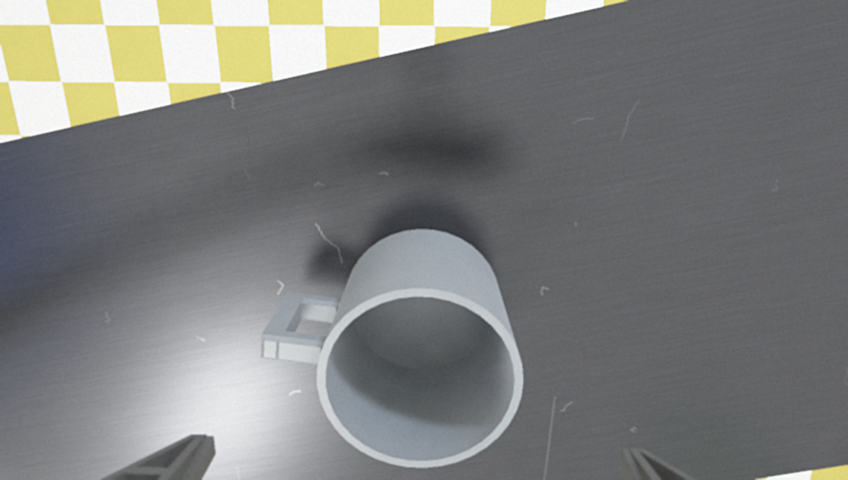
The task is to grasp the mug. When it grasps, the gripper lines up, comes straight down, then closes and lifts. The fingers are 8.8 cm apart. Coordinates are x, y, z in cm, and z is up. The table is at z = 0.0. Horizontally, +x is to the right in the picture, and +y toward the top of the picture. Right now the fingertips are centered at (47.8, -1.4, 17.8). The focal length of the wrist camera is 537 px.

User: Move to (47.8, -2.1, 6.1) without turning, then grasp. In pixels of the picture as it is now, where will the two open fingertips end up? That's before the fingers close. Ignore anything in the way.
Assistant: (322, 272) and (527, 279)

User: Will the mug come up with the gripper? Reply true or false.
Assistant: false

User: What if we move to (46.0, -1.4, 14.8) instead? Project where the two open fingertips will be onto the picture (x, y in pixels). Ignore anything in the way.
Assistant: (192, 368) and (515, 379)

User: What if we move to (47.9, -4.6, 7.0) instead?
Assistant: (324, 335) and (529, 342)

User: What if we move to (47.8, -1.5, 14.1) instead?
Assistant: (266, 356) and (574, 366)

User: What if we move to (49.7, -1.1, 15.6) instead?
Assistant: (322, 372) and (666, 384)

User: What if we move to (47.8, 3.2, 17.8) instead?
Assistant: (186, 240) and (646, 255)
